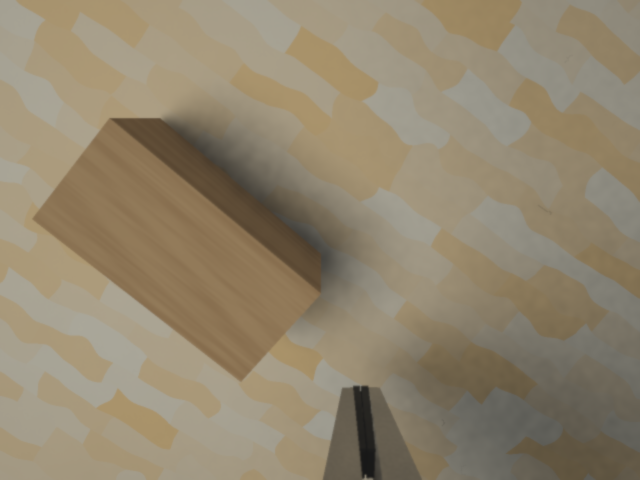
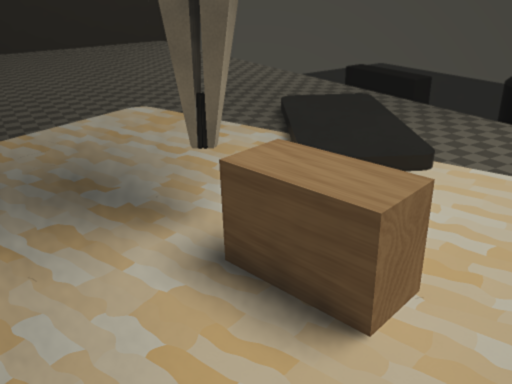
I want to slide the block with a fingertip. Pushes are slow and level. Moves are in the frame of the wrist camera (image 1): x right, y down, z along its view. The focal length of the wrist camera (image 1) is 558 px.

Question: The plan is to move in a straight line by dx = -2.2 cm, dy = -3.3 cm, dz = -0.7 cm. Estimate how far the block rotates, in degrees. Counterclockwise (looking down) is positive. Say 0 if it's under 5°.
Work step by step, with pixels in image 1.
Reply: The push goes from [360, 398] to [275, 277].
In image 1, it goes mostly up.
The center of mass is at [197, 238]. Projected to the push's height, it's at [184, 250].
The push's line passes right of the center of mass.
Pushing up, right of the center of mass, turns it counterclockwise.
Answer: 11

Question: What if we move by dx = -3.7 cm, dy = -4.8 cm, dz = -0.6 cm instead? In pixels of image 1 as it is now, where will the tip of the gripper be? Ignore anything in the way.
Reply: [219, 219]

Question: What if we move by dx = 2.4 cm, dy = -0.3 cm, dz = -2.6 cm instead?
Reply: [477, 418]

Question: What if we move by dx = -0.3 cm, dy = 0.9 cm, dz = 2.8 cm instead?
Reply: [343, 401]
